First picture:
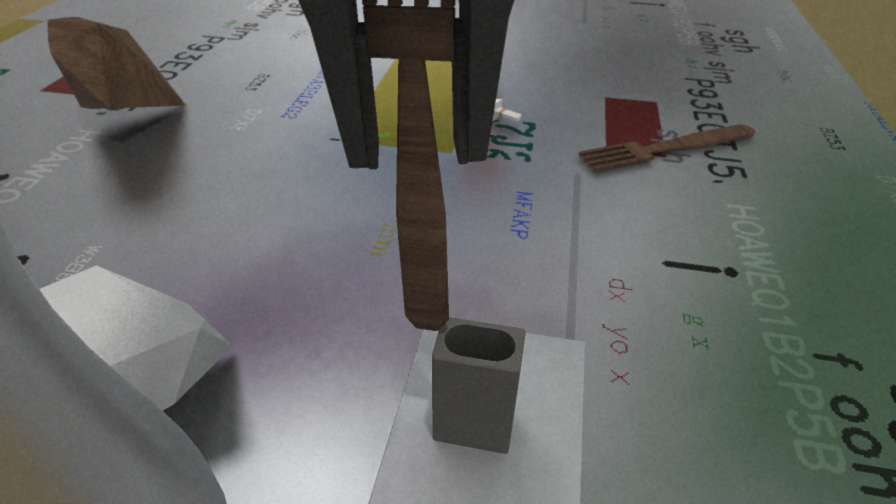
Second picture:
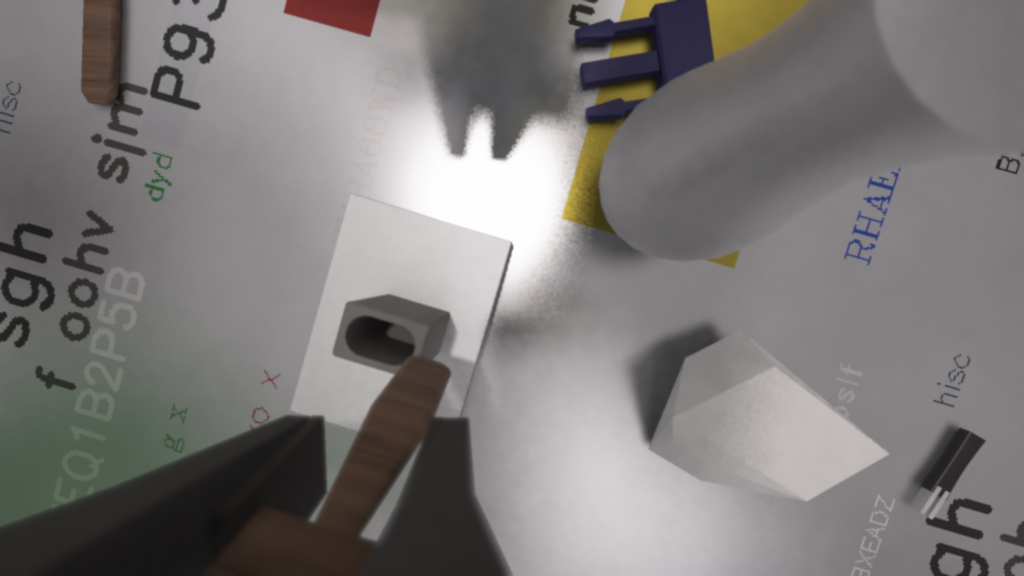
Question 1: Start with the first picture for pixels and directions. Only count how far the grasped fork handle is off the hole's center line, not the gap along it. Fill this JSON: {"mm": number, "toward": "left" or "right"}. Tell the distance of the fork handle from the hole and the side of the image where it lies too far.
{"mm": 14.7, "toward": "left"}
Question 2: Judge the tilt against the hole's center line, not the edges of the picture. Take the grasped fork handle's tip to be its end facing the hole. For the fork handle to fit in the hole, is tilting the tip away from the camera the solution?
Yes
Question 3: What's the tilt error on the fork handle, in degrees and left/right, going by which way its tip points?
2° right
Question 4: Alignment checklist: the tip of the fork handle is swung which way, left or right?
right
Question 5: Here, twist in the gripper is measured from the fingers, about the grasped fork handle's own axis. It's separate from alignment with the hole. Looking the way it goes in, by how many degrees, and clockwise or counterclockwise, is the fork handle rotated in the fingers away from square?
It's rotated 18° clockwise away from square.
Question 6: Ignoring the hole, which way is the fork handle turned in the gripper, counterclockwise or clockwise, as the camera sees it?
It's turned clockwise in the gripper.
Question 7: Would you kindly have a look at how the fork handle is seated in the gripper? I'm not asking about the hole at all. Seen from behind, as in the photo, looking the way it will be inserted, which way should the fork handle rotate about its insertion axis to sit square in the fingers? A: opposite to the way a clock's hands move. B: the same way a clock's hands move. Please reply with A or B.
A
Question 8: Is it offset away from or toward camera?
Away
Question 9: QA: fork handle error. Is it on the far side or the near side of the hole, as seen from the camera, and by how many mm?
Far side, 4.5 mm
